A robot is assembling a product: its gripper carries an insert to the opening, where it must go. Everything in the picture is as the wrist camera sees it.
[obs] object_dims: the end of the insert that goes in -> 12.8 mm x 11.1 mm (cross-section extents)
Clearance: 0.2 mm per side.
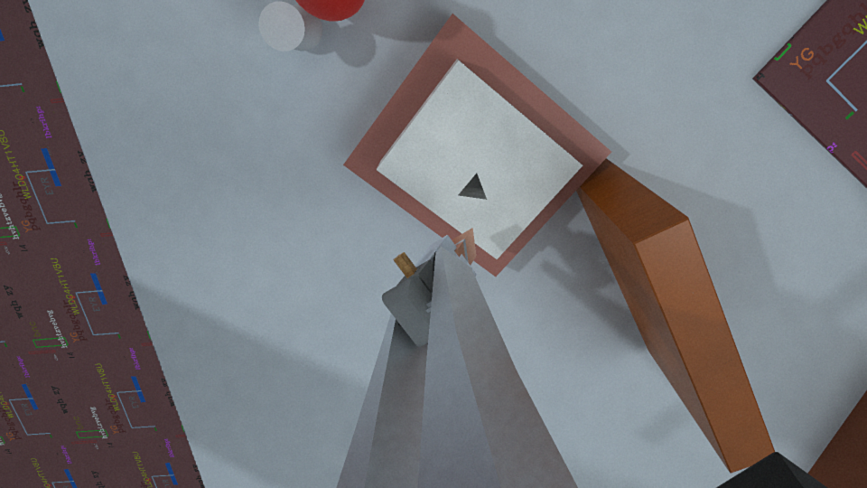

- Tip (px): [466, 241]
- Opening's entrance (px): [473, 189]
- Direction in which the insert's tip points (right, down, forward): [0.35, -0.43, 0.83]
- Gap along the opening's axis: 27 mm
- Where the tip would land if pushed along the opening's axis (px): [463, 218]
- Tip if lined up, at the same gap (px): [478, 208]
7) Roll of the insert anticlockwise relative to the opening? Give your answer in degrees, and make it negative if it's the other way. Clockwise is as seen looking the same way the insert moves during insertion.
-14
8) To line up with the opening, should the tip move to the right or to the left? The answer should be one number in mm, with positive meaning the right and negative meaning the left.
7
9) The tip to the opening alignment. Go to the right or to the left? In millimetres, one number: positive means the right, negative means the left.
7
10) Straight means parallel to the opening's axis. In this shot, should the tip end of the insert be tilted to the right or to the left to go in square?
It should be tilted to the left.
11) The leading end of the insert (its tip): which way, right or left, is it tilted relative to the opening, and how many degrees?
Right, 20°
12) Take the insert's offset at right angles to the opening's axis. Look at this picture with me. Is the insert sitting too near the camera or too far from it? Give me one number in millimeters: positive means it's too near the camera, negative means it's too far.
-13 mm
